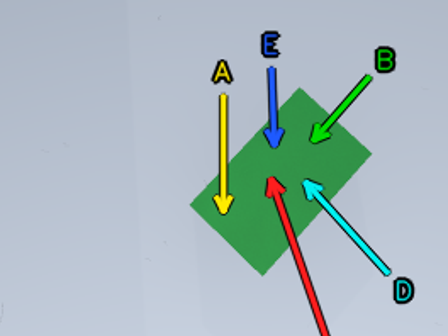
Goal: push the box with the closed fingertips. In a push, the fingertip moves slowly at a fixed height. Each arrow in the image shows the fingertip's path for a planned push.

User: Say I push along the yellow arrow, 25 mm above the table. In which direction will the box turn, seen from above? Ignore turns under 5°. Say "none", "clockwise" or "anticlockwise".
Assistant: anticlockwise

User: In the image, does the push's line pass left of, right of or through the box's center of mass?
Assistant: Left of it

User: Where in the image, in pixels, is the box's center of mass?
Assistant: [277, 179]

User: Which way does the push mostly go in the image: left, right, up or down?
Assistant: down

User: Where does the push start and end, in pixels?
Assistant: From [223, 96] to [223, 211]
